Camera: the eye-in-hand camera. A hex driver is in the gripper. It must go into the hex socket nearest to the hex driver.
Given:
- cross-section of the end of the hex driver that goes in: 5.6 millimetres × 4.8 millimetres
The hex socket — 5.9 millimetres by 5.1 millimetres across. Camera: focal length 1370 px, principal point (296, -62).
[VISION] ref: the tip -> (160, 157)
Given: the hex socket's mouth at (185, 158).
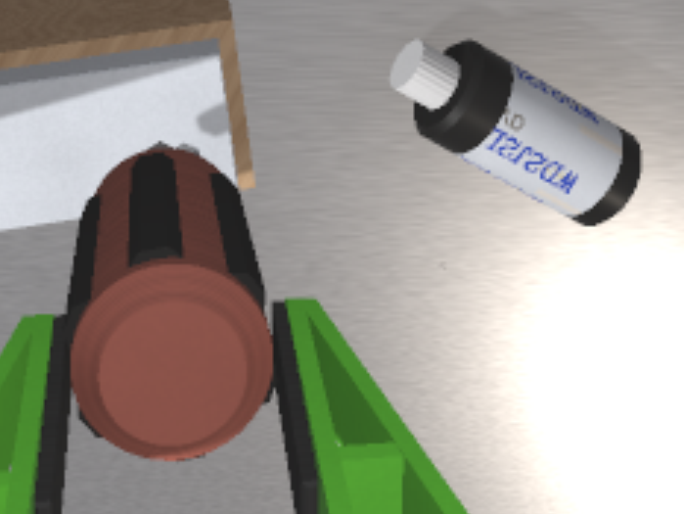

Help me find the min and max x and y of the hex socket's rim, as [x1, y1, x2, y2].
[169, 143, 200, 173]

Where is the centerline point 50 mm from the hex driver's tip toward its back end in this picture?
(166, 251)

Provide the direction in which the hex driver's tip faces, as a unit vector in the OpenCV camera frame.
[-0.11, -0.09, 0.99]

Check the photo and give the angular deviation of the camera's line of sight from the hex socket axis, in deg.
26°

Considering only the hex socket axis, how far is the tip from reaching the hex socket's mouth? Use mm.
7.2 mm

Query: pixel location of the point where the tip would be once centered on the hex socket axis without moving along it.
(186, 177)

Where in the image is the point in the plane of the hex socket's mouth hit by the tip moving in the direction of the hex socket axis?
(160, 138)

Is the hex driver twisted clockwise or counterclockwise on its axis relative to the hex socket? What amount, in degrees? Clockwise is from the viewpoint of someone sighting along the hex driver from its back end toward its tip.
Clockwise, 6°

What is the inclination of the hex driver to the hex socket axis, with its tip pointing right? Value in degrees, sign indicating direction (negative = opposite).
-1

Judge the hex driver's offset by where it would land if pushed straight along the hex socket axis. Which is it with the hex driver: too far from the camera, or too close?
Too close to the camera, 4.0 mm.

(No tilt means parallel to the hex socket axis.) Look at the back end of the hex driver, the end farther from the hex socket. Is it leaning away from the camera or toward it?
Toward it
